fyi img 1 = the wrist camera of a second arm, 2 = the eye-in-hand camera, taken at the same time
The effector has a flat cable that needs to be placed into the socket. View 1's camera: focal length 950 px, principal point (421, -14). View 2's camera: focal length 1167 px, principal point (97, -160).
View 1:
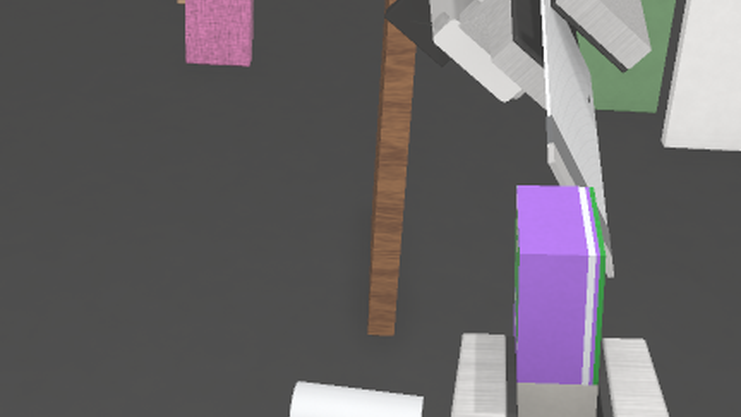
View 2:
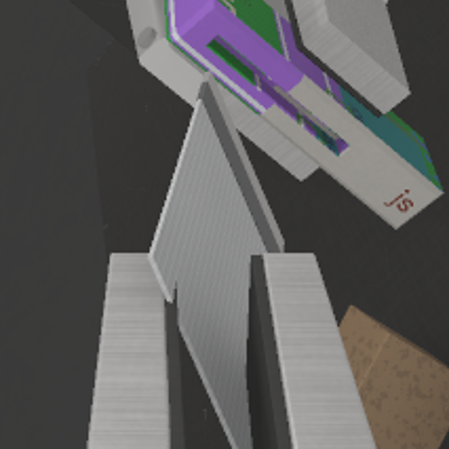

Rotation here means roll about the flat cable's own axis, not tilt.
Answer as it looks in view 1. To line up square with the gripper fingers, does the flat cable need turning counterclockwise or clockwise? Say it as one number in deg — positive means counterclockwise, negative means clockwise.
23
